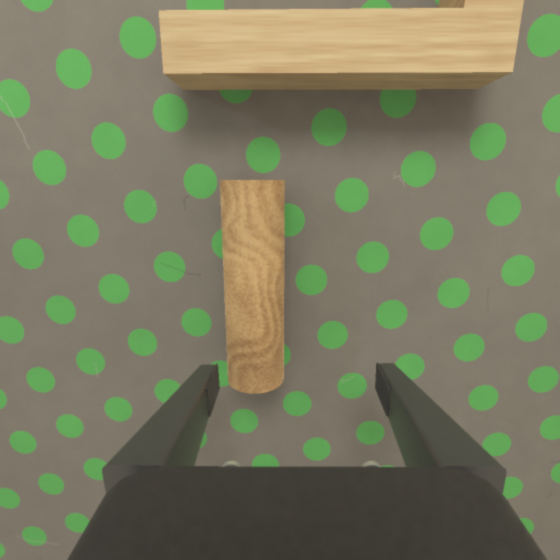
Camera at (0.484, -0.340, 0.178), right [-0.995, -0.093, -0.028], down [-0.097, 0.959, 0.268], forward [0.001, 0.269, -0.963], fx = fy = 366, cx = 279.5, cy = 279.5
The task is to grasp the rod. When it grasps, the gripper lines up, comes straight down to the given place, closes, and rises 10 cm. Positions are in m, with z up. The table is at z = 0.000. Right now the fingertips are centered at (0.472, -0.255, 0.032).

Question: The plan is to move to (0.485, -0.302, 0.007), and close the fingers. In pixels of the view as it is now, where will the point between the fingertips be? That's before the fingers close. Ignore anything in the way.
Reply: (279, 259)

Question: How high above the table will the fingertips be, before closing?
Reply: 0.007 m

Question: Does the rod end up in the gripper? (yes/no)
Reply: yes

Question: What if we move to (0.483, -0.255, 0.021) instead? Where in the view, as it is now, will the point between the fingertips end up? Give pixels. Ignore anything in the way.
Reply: (274, 362)

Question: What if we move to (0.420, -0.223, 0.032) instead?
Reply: (400, 446)

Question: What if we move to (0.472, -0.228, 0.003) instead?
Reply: (290, 392)

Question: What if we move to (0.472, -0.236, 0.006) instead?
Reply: (292, 383)

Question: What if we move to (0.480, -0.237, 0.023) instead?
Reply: (276, 398)

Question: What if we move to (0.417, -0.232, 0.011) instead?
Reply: (398, 405)
